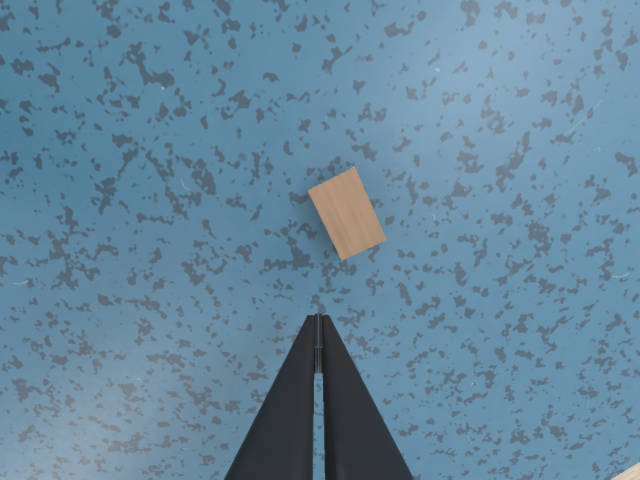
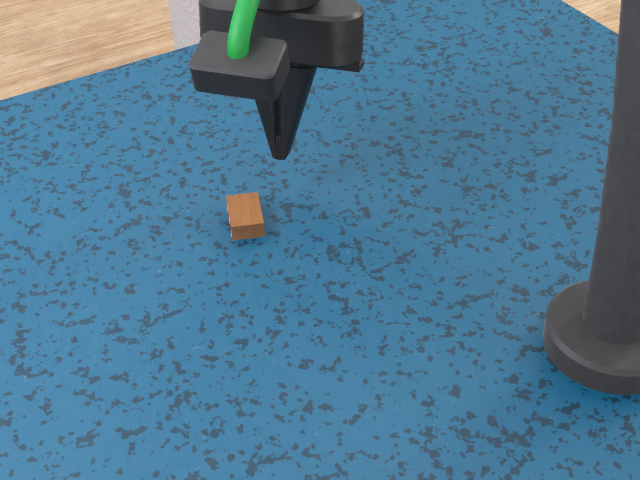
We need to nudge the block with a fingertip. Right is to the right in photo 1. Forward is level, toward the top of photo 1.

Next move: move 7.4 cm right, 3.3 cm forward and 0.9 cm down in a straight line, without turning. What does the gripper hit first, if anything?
Nothing
